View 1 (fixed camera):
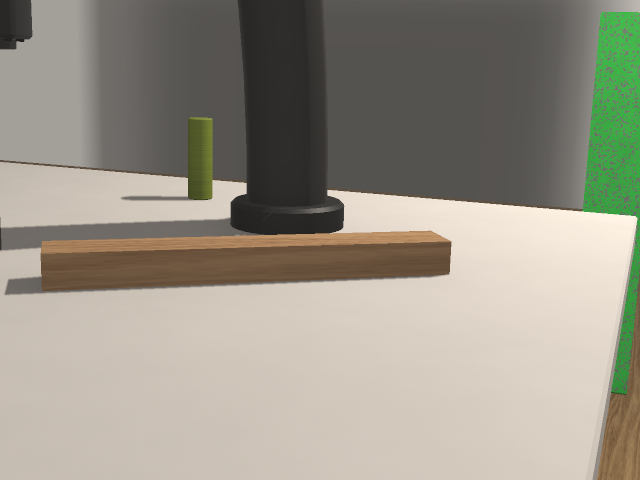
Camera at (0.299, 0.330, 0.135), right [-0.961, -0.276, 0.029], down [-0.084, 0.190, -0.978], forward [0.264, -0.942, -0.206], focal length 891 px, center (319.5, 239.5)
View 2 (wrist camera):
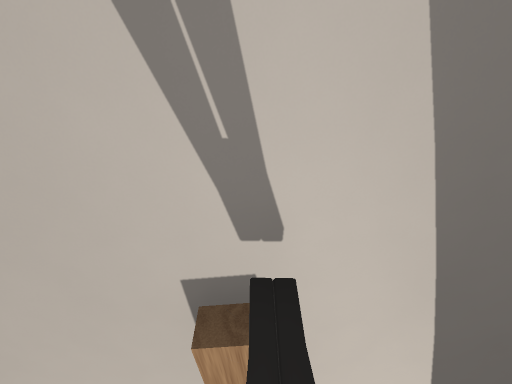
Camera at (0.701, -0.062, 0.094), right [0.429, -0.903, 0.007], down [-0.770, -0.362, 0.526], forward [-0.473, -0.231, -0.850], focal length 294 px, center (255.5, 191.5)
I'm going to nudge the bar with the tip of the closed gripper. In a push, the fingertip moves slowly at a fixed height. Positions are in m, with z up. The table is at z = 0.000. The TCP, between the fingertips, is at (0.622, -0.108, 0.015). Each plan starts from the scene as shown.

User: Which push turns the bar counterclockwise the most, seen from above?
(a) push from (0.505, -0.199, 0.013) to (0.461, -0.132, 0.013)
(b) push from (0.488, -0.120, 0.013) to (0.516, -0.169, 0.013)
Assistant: (a)
